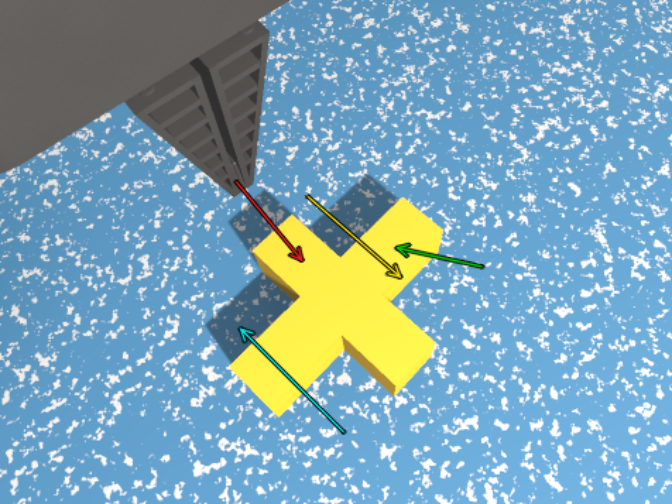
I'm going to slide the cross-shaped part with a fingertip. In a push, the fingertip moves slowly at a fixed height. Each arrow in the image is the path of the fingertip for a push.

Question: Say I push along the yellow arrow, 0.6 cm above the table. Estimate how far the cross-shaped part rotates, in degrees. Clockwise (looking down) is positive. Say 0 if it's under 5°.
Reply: 29
